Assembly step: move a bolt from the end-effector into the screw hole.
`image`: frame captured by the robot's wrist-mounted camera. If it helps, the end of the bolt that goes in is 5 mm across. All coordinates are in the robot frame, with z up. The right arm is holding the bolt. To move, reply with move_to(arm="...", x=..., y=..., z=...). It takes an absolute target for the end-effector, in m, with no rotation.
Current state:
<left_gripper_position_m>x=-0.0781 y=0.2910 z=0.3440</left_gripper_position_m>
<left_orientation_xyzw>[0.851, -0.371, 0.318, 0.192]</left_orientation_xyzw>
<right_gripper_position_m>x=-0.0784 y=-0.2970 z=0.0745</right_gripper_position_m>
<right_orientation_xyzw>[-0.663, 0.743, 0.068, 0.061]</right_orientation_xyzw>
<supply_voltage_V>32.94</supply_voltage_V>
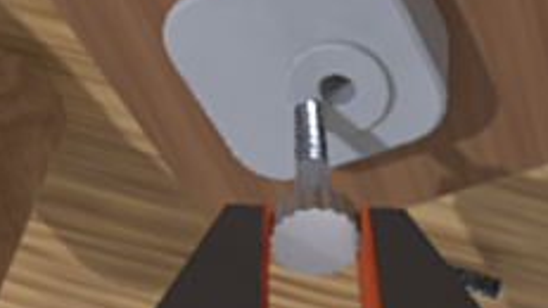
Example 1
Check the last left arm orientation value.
[0.851, -0.371, 0.318, 0.192]
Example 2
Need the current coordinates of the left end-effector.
x=-0.0781 y=0.2910 z=0.3440
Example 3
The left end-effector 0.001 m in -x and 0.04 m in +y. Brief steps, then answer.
Now at x=-0.0781 y=0.2910 z=0.3440
Move by x=-0.0010 y=0.0400 z=0.0000
x: -0.0781 - 0.0010 = -0.0791
y: 0.2910 + 0.0400 = 0.3310
z: 0.3440 + 0.0000 = 0.3440
Final answer: move_to(arm="left", x=-0.0791, y=0.3310, z=0.3440)
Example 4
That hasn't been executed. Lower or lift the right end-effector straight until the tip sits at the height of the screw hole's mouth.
move_to(arm="right", x=-0.0784, y=-0.2970, z=0.0723)
